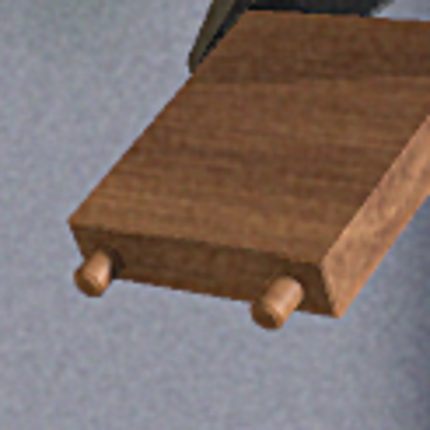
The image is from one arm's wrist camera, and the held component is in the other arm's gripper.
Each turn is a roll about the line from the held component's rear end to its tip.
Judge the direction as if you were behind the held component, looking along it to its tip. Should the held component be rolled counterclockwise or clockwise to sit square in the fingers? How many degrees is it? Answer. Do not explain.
Clockwise, 16°
